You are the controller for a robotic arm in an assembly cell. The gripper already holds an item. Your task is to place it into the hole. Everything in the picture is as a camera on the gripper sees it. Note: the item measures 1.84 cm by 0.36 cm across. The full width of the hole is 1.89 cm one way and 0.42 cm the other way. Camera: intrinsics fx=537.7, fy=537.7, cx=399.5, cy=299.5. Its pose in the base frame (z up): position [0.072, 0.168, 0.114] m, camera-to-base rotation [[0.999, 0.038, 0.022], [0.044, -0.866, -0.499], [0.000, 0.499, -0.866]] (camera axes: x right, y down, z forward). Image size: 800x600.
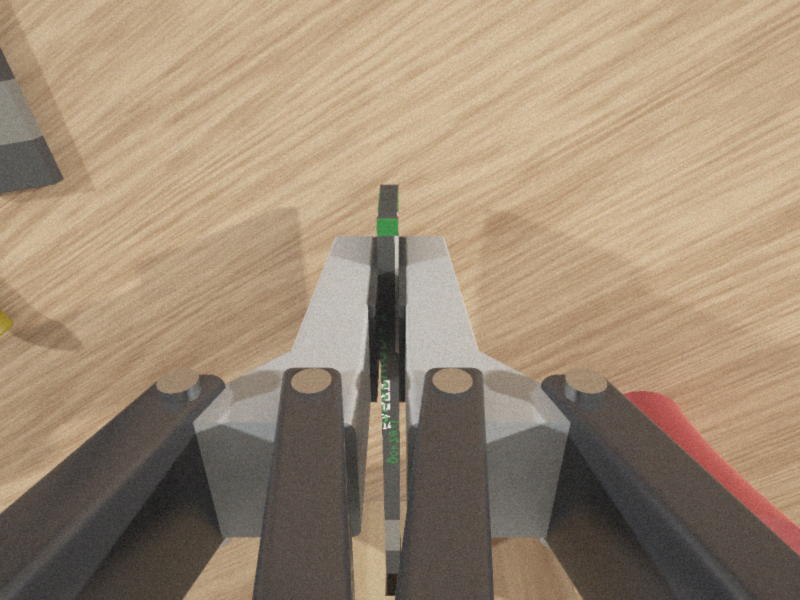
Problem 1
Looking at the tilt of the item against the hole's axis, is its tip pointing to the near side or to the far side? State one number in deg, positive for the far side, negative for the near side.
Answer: 0
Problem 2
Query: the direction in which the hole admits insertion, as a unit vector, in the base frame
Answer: [0.04, -1.00, 0.00]
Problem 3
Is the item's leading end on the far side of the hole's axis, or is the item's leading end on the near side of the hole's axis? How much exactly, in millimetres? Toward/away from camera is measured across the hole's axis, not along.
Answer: 0 mm
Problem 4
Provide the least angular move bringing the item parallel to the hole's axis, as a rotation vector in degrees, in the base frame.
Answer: [0, 0, 0]
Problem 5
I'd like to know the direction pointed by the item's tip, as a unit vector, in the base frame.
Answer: [0.05, -1.00, 0.00]
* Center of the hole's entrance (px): [393, 562]
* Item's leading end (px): [393, 541]
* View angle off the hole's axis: 34°
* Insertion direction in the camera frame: [0.00, 0.87, 0.50]
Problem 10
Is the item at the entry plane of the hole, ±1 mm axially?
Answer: No
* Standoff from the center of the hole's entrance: 9 mm
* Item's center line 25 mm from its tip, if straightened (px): [392, 476]
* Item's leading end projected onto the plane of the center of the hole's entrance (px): [393, 562]
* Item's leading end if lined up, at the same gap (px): [393, 541]
